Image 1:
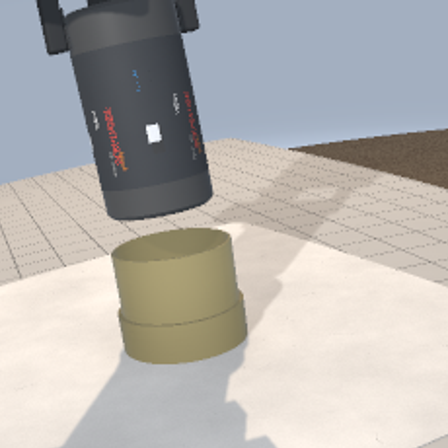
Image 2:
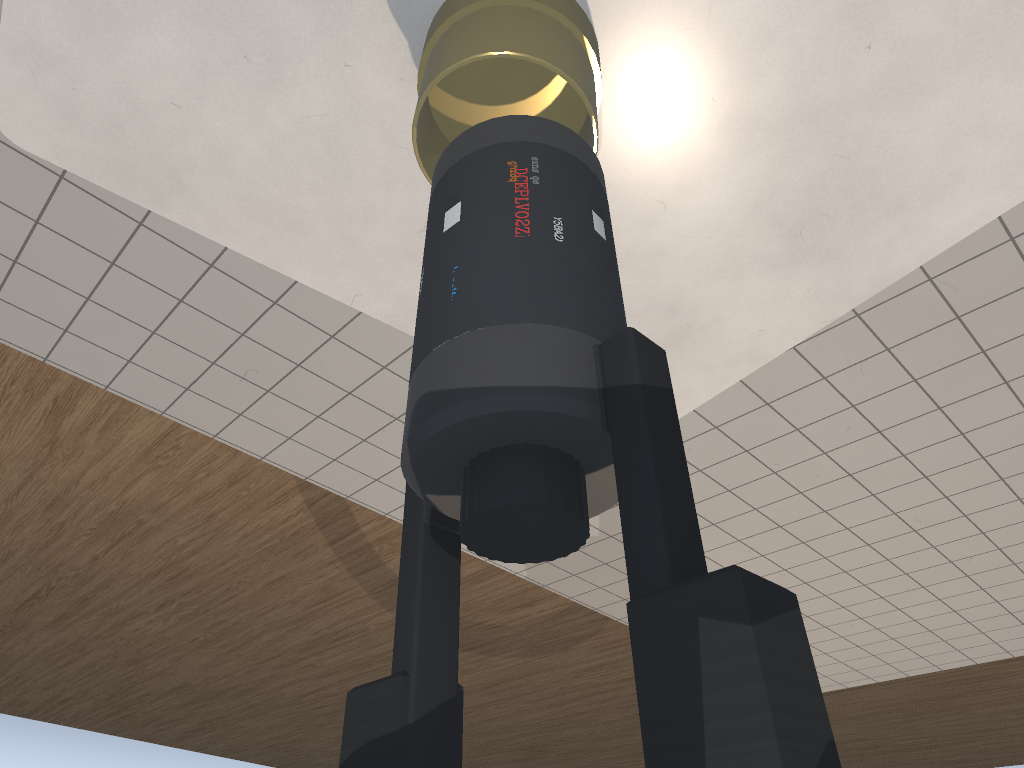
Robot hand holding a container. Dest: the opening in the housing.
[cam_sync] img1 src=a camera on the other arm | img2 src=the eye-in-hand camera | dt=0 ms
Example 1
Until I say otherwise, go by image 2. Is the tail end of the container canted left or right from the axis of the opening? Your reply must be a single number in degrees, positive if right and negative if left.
3
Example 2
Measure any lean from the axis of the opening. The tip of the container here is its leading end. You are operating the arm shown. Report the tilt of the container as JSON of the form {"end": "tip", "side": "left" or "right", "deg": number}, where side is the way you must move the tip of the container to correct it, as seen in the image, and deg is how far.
{"end": "tip", "side": "right", "deg": 3}
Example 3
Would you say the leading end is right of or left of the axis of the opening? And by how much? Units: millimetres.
4.5 mm right
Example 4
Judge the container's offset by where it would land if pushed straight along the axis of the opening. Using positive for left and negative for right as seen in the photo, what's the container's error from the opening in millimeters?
-4.5 mm
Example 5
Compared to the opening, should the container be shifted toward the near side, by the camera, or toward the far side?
Toward the near side, 3.8 mm.
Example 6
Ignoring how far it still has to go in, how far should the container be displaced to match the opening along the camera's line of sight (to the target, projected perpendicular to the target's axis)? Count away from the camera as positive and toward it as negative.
-3.8 mm
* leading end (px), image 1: [161, 207]
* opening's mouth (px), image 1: [170, 243]
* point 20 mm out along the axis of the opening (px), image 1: [163, 199]
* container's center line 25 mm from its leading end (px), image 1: [149, 152]
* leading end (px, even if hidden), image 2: [518, 190]
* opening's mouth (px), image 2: [504, 145]
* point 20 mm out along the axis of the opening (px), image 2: [501, 188]
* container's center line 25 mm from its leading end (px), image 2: [519, 251]
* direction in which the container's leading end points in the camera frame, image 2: [-0.01, -0.78, 0.63]
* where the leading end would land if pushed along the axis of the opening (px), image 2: [520, 158]
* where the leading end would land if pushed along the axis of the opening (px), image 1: [166, 241]
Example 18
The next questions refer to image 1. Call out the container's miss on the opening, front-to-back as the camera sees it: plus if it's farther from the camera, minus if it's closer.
+5.8 mm
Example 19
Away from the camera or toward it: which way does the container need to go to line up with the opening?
toward
